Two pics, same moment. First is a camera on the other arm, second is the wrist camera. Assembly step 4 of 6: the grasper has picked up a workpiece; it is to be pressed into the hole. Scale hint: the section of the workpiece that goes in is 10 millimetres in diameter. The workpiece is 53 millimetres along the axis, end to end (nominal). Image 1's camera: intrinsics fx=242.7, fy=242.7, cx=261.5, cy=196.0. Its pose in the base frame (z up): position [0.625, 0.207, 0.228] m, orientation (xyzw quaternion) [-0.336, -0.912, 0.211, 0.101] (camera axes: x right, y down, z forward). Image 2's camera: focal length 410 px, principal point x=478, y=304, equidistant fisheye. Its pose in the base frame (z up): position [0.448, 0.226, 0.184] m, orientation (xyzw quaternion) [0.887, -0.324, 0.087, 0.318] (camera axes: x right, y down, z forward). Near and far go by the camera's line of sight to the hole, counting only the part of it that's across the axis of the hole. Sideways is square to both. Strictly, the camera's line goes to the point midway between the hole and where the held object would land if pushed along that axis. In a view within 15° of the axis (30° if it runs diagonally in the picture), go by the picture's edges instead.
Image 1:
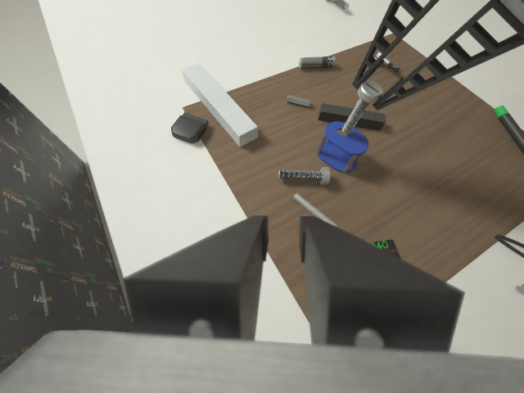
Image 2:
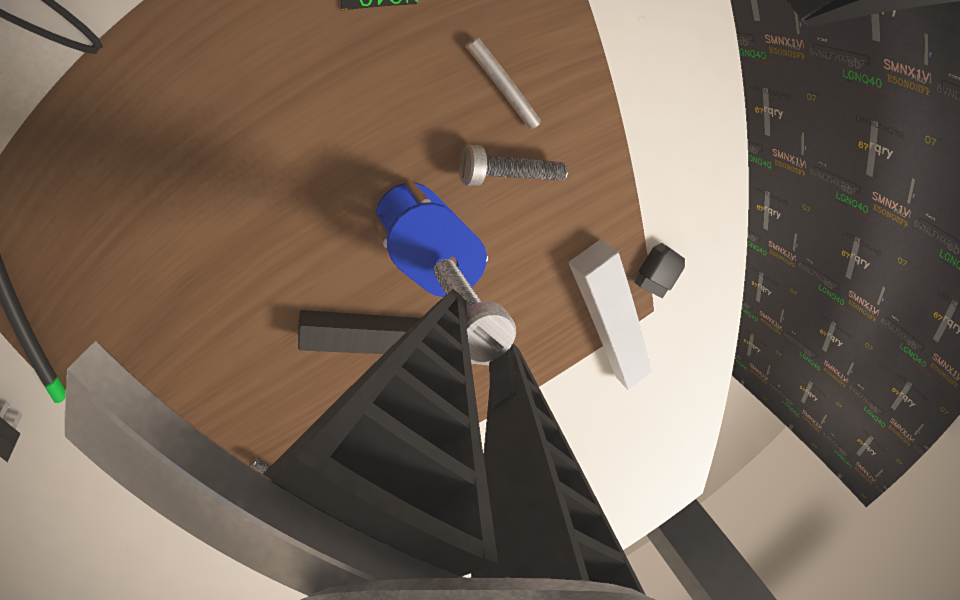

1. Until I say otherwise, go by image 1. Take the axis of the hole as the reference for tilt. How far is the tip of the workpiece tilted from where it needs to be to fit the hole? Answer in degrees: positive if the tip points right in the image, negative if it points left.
-4°

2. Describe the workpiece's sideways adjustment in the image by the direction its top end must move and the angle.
Left, 4°

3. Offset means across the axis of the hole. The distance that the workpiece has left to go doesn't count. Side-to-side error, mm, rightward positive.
2.8 mm

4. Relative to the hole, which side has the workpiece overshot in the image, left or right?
Right
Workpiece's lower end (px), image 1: x=346, y=130
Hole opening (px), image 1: x=342, y=132
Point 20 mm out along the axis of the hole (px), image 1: x=349, y=117
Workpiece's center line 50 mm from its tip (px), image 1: x=370, y=91
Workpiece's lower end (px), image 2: x=444, y=269
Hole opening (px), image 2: x=446, y=267
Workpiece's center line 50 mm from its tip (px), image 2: x=485, y=333
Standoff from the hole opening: 0.48 cm
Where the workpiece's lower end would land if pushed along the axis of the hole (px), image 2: x=441, y=264
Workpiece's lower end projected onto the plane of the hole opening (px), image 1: x=344, y=133

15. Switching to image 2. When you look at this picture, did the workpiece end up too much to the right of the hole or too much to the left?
left

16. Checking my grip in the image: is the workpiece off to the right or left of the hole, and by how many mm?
Left, 1.0 mm
